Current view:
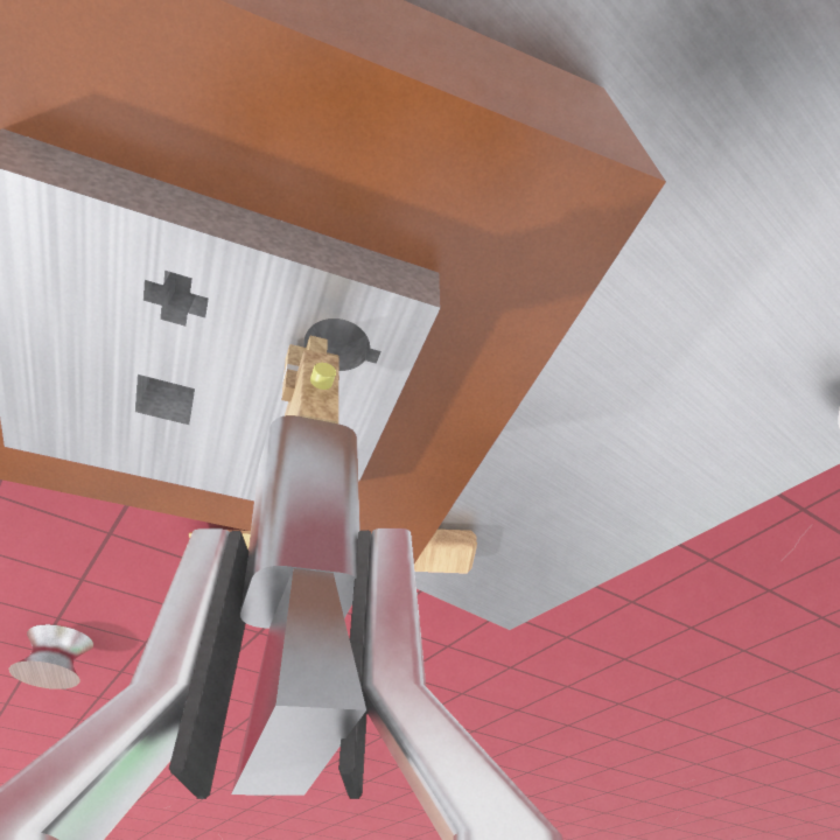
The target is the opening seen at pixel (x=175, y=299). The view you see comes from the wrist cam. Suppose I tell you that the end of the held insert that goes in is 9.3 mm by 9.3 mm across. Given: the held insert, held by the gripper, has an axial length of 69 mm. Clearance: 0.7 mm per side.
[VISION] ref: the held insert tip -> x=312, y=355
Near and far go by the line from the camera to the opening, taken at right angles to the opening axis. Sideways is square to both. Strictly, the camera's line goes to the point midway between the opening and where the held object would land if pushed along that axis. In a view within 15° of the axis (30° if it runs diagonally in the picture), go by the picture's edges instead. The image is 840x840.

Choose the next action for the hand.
Swing the held insert's back end 4.8 degrees left and 2.6 degrees away from the camera, pivoting on its tip. Shift the held insert 25.3 mm left and 1.3 mm towards the camera. Then guide it straight in.

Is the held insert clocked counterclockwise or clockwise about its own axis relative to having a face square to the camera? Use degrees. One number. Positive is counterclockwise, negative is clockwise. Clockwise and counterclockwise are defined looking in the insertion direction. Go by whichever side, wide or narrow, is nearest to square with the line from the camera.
-11.4

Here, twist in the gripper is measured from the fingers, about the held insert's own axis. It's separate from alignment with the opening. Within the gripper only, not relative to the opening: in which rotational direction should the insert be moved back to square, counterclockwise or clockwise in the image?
Counterclockwise

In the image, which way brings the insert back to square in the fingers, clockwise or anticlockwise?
anticlockwise

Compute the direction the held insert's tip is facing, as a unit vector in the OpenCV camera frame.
[-0.09, -0.69, 0.72]

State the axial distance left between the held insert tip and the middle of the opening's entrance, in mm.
0.5 mm

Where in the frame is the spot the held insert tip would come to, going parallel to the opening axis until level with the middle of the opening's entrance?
x=312, y=354
